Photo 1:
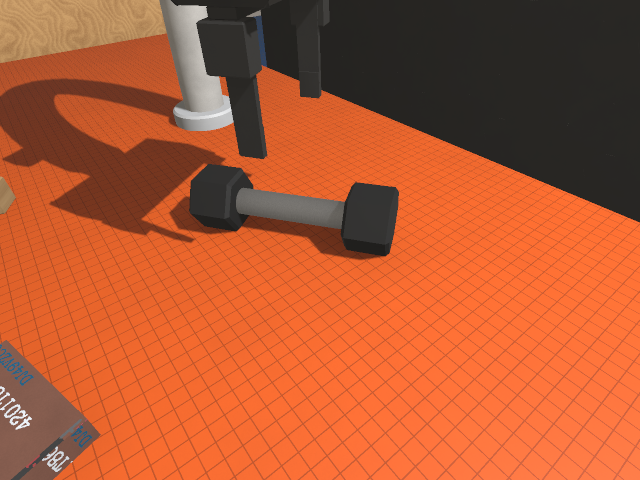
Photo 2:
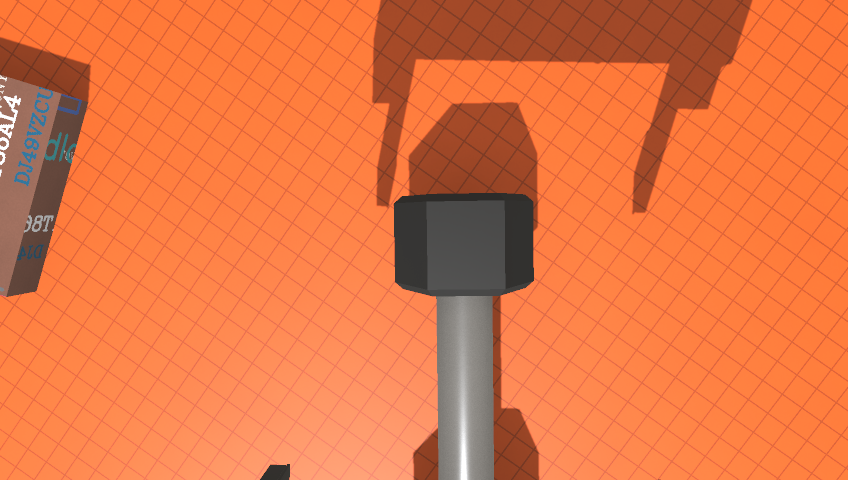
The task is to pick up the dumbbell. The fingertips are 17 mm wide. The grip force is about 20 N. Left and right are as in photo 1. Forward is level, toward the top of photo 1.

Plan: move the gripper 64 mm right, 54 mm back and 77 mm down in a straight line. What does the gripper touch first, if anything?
The dumbbell
